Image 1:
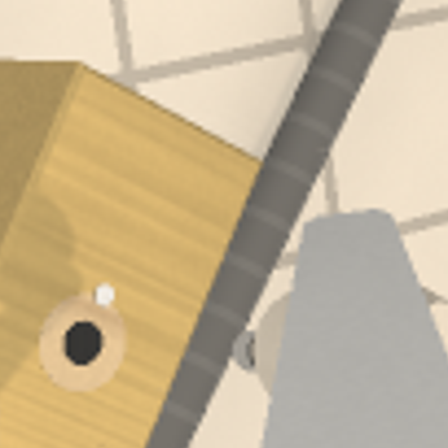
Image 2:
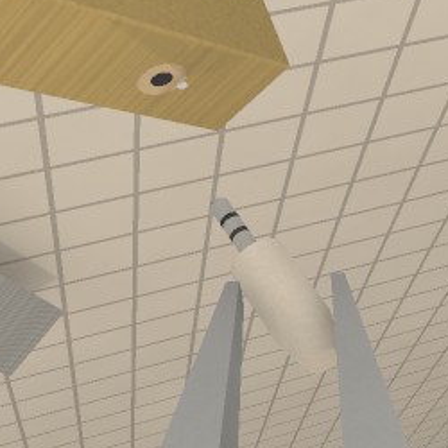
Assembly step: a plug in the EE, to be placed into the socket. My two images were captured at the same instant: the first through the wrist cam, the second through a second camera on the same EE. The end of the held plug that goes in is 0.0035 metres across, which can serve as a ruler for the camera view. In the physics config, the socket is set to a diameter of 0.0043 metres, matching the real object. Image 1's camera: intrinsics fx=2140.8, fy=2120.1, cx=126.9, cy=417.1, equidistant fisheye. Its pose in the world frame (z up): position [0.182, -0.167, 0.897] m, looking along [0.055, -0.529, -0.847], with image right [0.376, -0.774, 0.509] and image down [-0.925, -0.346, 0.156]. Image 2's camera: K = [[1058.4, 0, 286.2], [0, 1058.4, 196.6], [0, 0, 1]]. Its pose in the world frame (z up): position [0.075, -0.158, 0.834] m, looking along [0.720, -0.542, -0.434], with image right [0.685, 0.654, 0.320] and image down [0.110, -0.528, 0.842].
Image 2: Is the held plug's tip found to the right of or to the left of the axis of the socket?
right

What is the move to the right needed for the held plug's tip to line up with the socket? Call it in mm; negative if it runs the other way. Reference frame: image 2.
-2.3
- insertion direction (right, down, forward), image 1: [-0.51, -0.16, 0.85]
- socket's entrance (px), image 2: (161, 79)

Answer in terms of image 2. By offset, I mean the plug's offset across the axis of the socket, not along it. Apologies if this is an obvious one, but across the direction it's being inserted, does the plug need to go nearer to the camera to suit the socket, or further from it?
nearer
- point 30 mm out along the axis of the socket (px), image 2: (208, 217)
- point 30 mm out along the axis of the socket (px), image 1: (262, 389)
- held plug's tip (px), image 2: (217, 202)
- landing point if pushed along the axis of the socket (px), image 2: (175, 79)

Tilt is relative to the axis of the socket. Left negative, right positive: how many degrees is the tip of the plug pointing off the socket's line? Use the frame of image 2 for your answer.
-12.7°

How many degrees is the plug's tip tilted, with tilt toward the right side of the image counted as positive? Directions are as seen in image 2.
-12.7°
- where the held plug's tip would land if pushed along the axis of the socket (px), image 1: (88, 313)
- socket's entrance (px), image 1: (82, 343)
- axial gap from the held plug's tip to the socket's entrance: 27.2 mm
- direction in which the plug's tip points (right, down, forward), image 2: [-0.50, -0.68, 0.54]

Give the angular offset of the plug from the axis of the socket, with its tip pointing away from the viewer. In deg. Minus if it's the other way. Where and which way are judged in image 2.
8.9

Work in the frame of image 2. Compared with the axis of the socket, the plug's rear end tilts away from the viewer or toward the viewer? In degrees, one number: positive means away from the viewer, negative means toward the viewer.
-8.9
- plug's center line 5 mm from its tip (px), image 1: (271, 351)
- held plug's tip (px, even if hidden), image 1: (250, 351)
